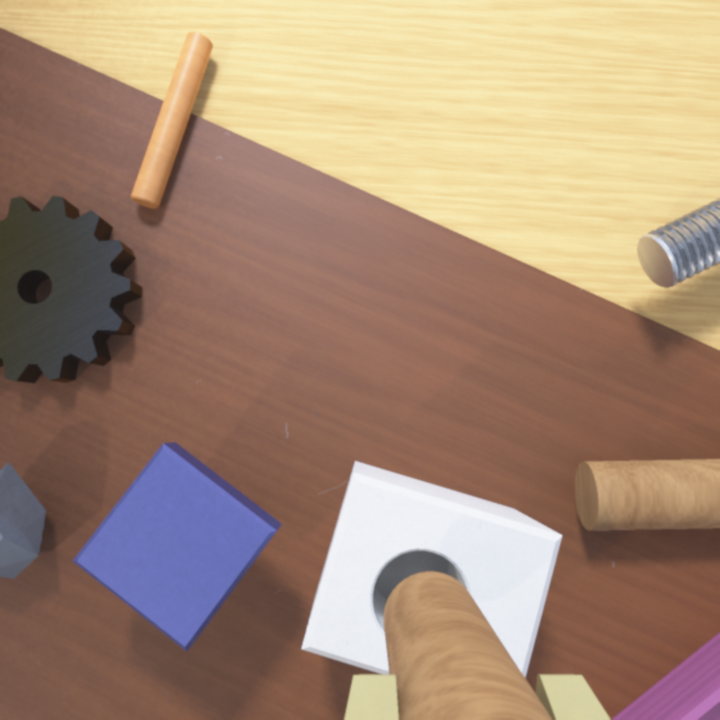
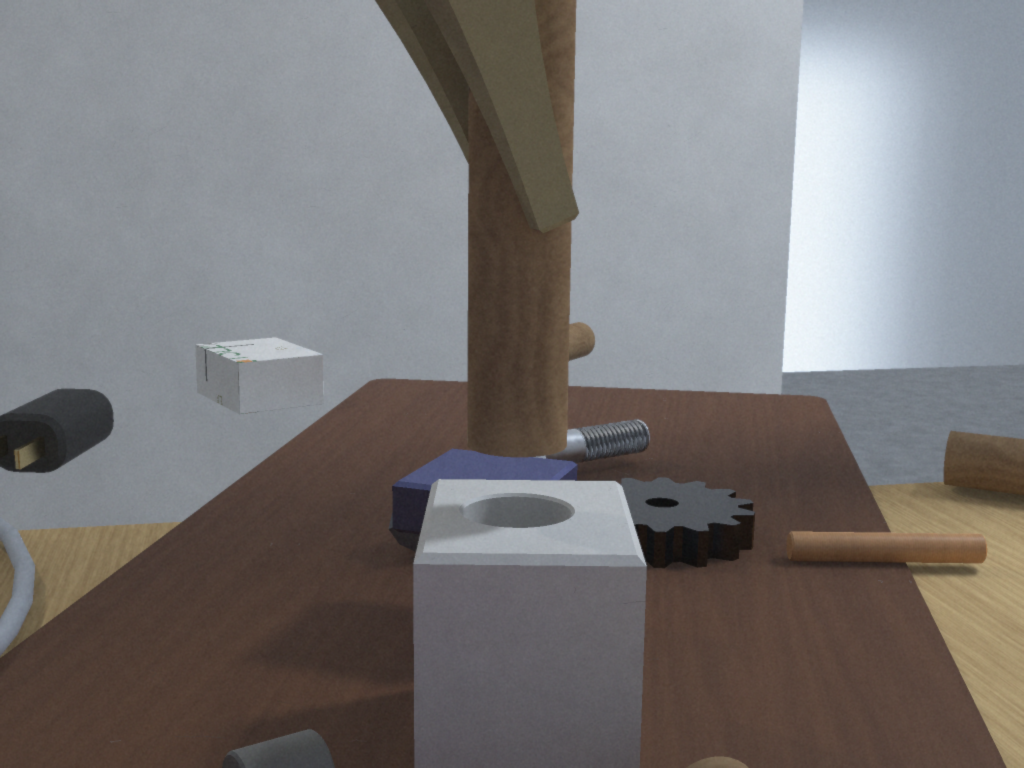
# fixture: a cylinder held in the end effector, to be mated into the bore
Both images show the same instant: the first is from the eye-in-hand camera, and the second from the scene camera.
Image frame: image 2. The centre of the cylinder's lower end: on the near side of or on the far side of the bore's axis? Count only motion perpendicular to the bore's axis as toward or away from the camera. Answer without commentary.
near side
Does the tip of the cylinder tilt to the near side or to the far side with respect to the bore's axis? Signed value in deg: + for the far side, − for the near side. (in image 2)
0
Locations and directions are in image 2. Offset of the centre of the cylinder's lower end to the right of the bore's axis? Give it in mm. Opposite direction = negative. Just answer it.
0
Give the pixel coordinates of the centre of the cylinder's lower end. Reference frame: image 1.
(430, 620)
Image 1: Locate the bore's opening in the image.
(420, 600)
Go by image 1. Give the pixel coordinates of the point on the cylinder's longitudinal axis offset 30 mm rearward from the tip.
(453, 683)
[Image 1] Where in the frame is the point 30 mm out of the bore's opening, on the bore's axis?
(437, 650)
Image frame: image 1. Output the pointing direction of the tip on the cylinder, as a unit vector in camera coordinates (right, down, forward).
[0.00, 0.10, 1.00]
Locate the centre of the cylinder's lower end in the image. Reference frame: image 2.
(517, 444)
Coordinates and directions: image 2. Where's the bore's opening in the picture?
(517, 509)
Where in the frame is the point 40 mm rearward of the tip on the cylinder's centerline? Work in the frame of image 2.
(519, 223)
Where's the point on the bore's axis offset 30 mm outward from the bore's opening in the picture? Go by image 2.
(519, 349)
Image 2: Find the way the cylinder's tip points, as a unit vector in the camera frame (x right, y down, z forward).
[-0.01, 0.98, 0.20]
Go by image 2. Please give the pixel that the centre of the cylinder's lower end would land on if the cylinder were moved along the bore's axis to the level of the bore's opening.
(516, 510)
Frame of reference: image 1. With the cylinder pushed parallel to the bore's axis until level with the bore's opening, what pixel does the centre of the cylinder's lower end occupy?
(424, 602)
